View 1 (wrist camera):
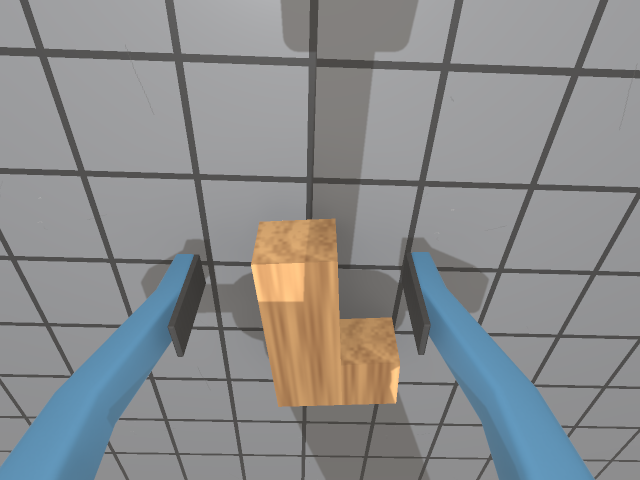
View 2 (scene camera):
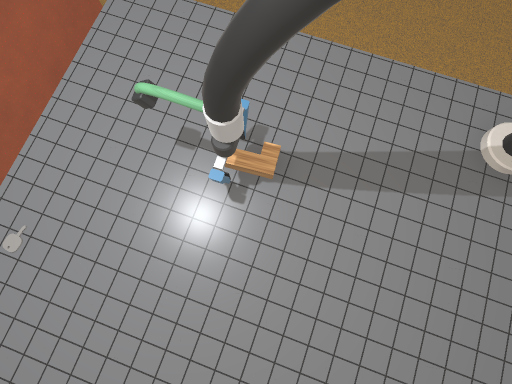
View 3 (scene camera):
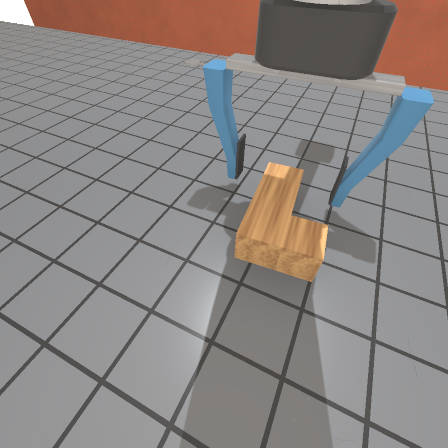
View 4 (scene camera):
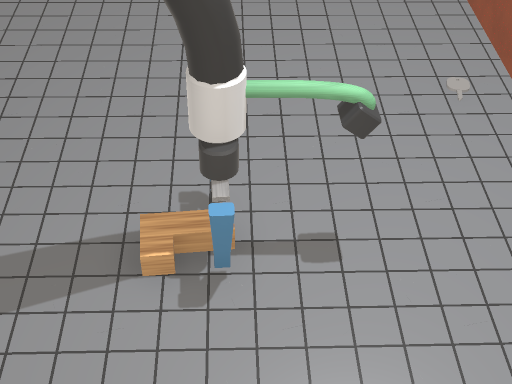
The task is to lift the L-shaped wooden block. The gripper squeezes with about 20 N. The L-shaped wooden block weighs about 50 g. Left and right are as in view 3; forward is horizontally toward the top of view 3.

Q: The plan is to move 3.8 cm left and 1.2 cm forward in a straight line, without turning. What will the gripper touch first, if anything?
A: The L-shaped wooden block
